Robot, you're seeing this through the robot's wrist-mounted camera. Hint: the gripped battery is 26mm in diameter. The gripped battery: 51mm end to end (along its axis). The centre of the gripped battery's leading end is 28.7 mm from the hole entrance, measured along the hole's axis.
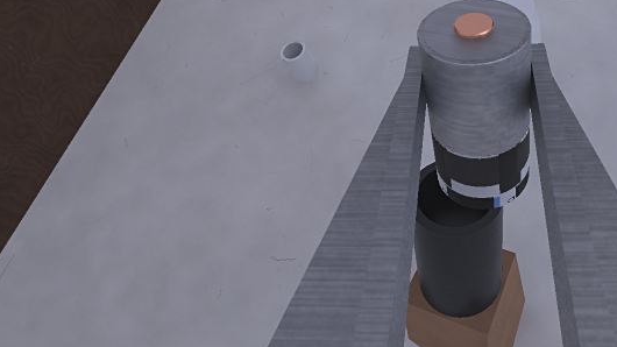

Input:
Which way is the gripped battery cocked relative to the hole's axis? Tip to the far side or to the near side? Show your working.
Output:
If it were straight, the gripped battery would be seen about 41° from end-on
It's seen about 39° from end-on
Its back end leans 41 - 39 = 2° to the near side, so its tip points to the far side
So: far side
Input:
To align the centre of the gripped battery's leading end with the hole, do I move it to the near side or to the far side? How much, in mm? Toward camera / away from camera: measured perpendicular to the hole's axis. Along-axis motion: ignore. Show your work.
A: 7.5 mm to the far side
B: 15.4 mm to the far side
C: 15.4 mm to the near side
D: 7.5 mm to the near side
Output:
Tip at (483, 171), hole at (455, 194)
Gap along the axis ≈ 28.7 mm
Pushed straight in, it lands at (483, 232)
Its miss has a component of 39.2 px to the near side
Scale that way ≈ 2.55 px/mm
Offset = 39.2 / 2.55 = 15.4 mm
So: B
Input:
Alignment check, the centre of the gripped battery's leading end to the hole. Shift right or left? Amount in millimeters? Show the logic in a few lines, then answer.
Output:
Tip at (483, 171), hole at (455, 194)
Gap along the axis ≈ 28.7 mm
Pushed straight in, it lands at (483, 232)
Its miss has a component of 27.1 px right
Scale that way ≈ 3.03 px/mm
Offset = 27.1 / 3.03 = 8.9 mm
So: left, 8.9 mm
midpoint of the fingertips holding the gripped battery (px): (476, 54)
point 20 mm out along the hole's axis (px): (452, 153)
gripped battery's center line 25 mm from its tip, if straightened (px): (482, 105)
